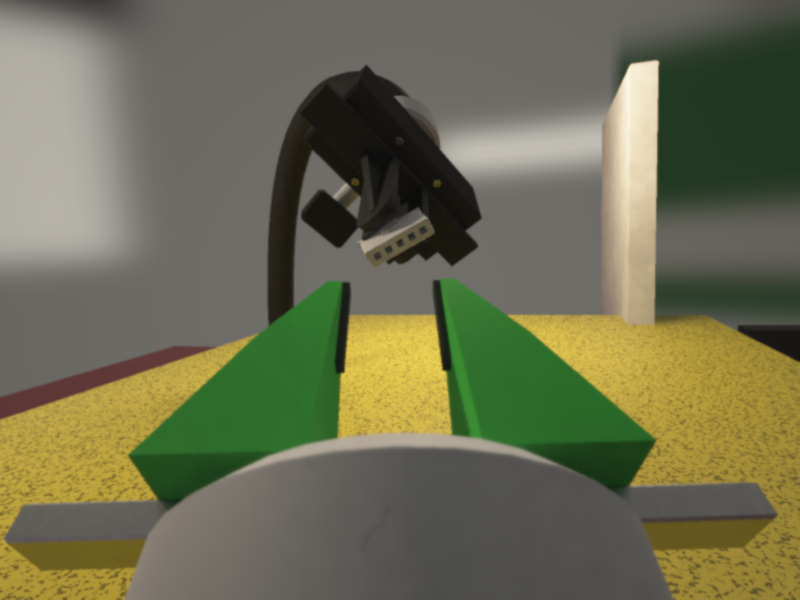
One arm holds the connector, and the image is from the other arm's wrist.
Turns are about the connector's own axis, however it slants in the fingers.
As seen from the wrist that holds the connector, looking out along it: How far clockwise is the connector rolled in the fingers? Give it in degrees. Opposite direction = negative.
-17
